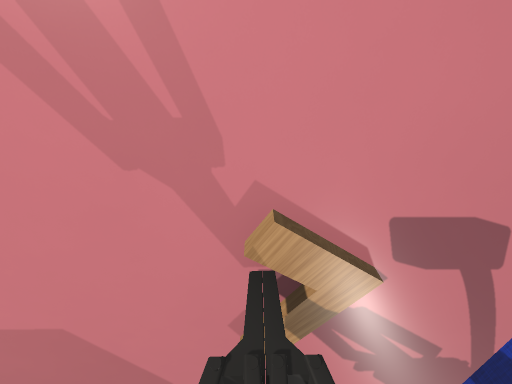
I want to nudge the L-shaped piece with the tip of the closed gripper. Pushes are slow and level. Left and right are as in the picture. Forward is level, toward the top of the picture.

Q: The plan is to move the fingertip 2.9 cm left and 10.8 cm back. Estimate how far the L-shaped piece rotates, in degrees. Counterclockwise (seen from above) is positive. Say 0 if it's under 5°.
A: 0

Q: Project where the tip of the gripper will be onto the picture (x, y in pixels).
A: (227, 360)

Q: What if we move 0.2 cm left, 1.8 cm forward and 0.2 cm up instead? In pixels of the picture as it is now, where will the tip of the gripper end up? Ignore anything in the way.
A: (259, 259)

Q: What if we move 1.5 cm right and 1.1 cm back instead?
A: (285, 288)
